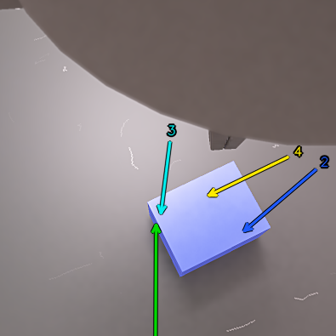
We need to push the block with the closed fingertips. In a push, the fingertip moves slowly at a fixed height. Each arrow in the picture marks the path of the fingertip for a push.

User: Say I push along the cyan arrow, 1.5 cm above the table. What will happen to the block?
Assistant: It slides, and turns counterclockwise by about 20° (seen from above).
